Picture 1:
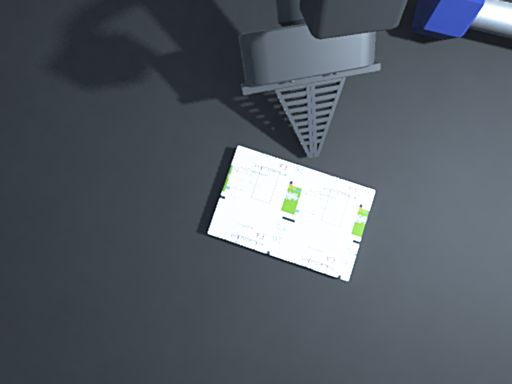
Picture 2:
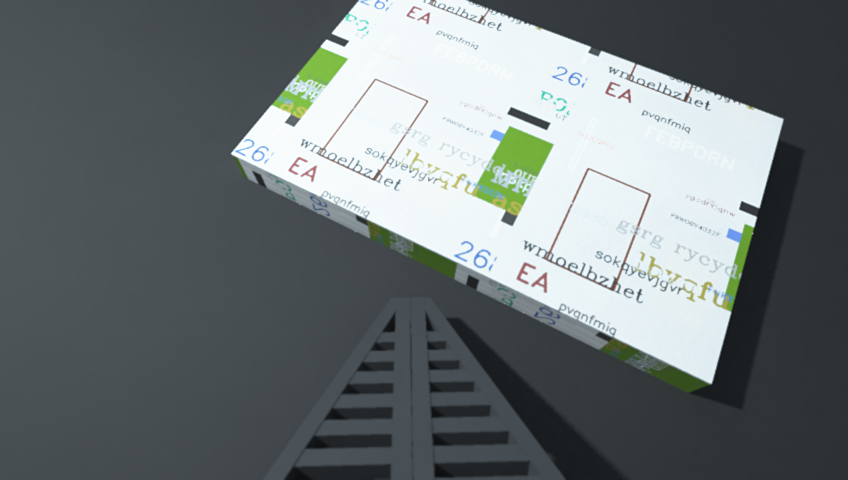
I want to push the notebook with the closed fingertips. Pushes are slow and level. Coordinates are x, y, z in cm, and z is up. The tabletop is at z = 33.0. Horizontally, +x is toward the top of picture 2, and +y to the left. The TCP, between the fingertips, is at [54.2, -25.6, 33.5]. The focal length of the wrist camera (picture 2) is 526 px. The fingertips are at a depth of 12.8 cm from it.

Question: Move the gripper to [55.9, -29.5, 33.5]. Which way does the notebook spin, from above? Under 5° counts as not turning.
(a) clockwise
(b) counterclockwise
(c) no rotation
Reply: b
